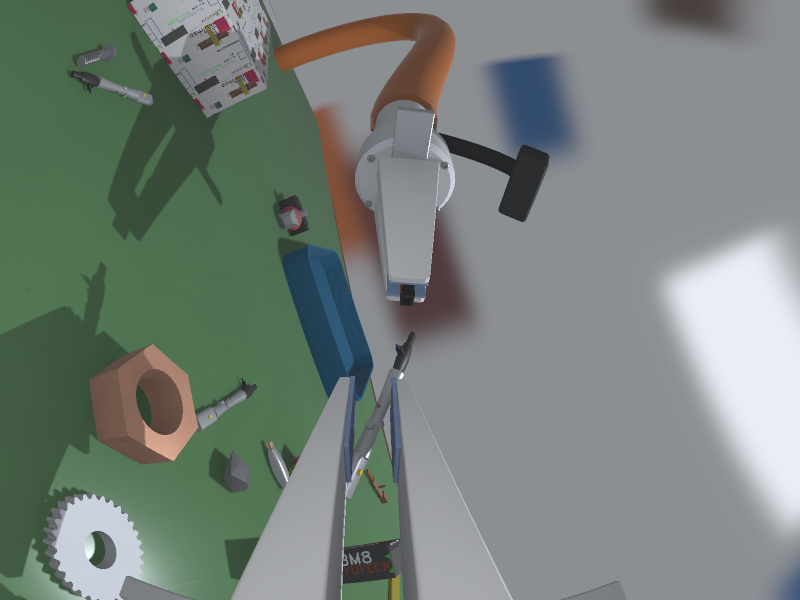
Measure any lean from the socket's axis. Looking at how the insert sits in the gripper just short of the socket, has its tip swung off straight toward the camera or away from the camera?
Its tip has swung 3° away from the camera.
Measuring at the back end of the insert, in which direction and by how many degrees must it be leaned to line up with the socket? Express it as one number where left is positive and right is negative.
-20°
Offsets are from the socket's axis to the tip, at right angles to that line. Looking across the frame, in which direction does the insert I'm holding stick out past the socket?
To the right.
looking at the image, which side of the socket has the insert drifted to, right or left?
right
